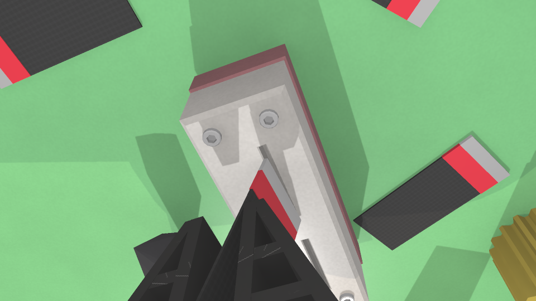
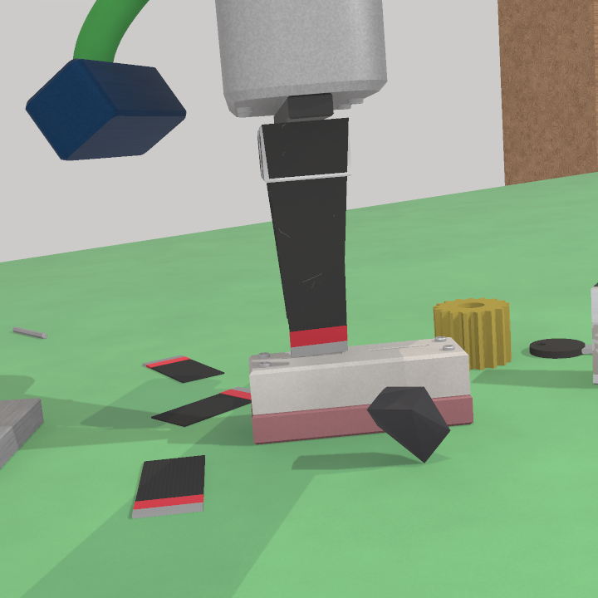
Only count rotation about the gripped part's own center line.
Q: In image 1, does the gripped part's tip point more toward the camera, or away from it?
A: Away
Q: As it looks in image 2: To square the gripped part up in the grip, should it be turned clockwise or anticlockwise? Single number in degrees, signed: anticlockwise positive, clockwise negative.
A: -4
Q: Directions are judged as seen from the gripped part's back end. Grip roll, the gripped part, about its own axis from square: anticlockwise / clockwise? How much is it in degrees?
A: Anticlockwise, 4°
